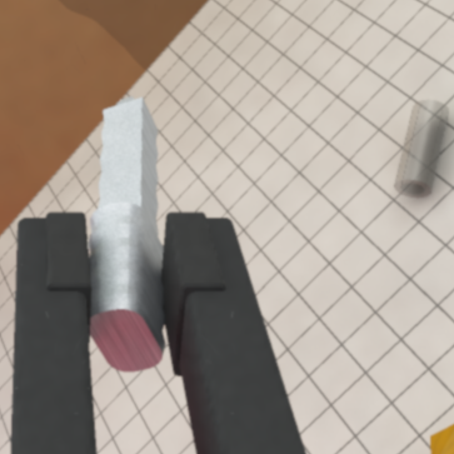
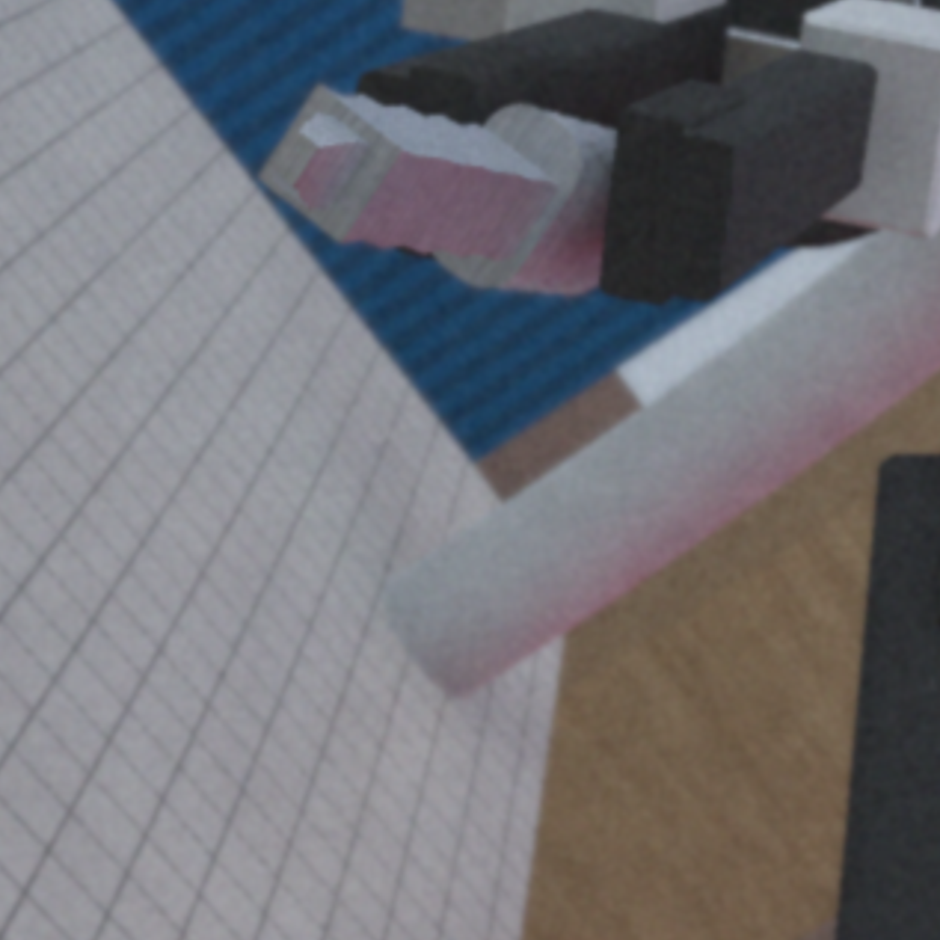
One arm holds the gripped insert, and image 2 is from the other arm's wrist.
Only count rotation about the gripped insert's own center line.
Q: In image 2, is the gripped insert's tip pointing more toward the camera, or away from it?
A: toward
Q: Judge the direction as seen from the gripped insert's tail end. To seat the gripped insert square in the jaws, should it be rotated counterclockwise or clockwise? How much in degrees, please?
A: clockwise, 25°
